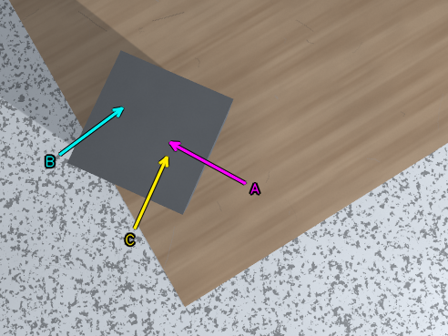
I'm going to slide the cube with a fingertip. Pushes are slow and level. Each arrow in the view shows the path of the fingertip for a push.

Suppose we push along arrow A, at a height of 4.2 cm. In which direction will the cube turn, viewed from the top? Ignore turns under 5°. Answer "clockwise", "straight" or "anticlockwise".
straight
